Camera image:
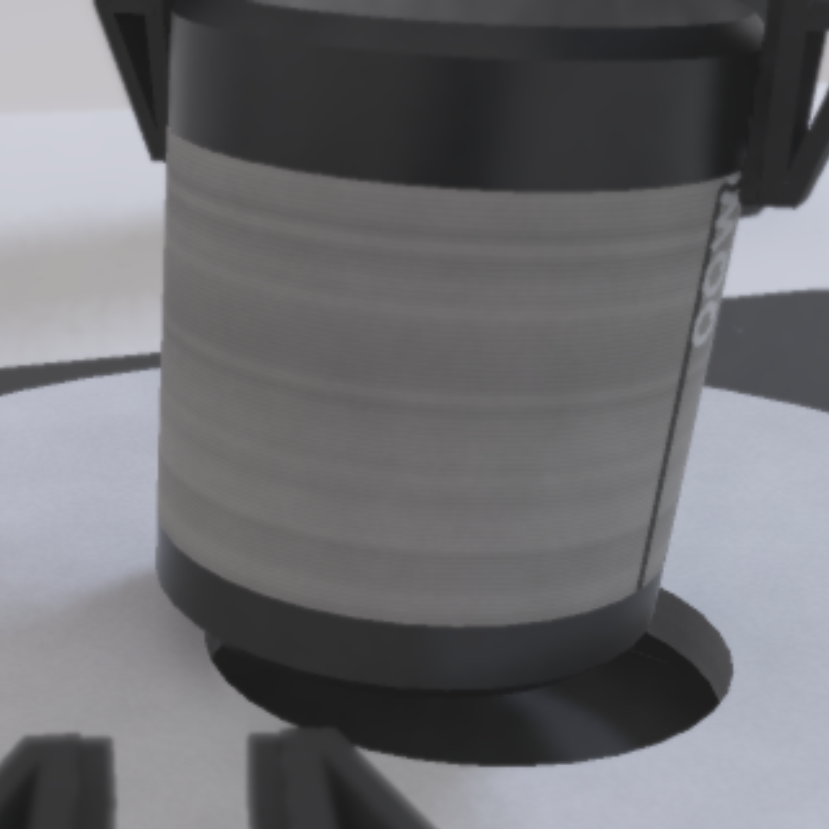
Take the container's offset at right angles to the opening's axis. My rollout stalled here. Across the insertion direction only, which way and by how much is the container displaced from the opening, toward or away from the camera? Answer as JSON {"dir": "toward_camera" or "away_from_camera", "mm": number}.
{"dir": "away_from_camera", "mm": 6}
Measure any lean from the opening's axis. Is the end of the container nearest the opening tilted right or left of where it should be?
left
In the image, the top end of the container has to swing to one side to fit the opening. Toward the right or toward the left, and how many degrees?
Toward the left, 2°
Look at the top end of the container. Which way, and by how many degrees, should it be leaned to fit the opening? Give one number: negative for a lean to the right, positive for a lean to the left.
+2°
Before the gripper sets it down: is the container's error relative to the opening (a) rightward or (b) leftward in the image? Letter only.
b
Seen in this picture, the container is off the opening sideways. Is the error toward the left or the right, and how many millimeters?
Toward the left, 7 mm
